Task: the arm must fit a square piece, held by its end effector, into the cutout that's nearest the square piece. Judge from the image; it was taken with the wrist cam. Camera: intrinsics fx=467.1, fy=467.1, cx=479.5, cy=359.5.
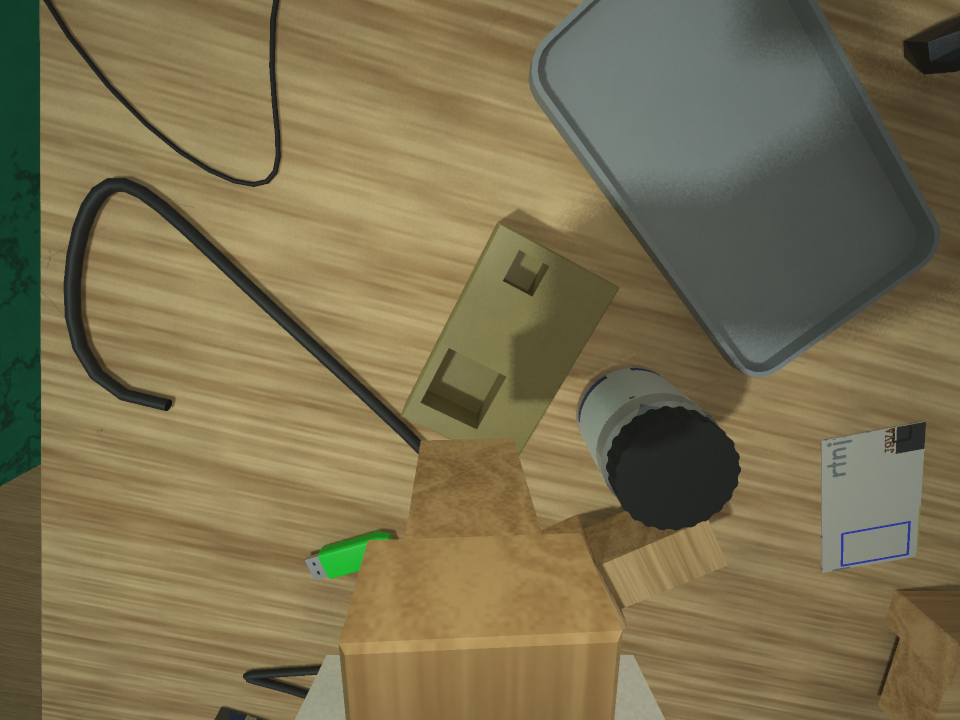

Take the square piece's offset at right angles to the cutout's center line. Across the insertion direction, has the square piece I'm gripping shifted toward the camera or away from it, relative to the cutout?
It has shifted away from the camera.
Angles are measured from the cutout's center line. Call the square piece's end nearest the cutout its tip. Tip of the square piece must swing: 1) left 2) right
2
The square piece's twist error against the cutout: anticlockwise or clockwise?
The twist error is anticlockwise.
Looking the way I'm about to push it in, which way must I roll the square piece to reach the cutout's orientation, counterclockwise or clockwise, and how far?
Clockwise, 27°.
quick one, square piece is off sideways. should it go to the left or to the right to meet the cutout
to the left
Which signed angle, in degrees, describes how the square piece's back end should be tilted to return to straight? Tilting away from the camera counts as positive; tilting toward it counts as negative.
+2°
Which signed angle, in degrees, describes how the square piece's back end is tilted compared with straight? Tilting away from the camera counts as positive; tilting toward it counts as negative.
-2°
